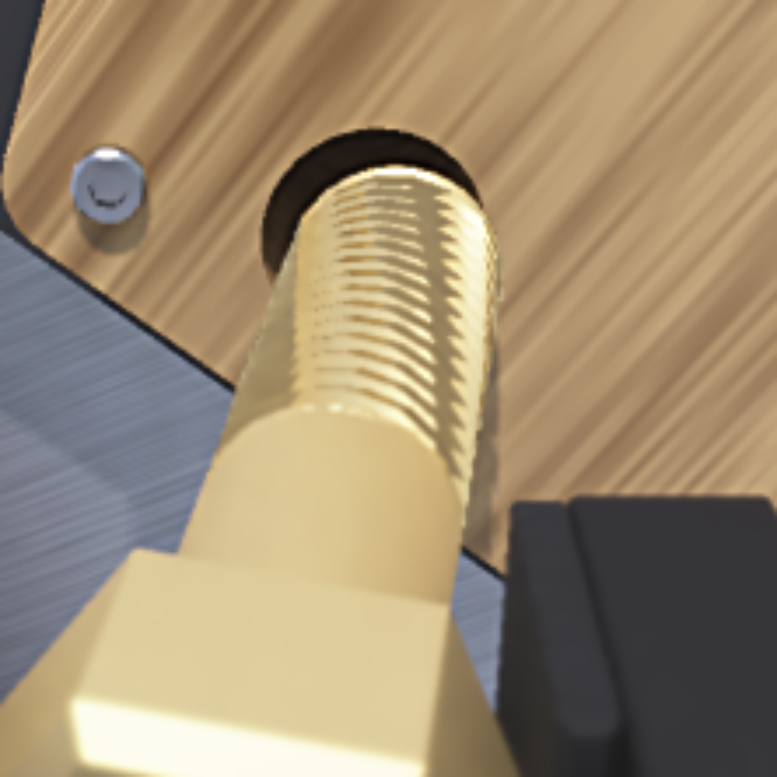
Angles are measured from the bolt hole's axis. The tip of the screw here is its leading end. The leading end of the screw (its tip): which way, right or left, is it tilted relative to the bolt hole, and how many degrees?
Right, 9°
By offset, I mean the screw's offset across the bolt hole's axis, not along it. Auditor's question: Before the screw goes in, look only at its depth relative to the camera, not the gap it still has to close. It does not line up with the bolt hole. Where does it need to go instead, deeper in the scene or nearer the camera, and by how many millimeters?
Nearer the camera, 1 mm
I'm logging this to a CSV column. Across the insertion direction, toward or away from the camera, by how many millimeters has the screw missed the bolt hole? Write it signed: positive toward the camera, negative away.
-1
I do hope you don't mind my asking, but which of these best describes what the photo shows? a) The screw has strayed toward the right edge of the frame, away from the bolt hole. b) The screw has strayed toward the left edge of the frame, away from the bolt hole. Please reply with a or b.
a
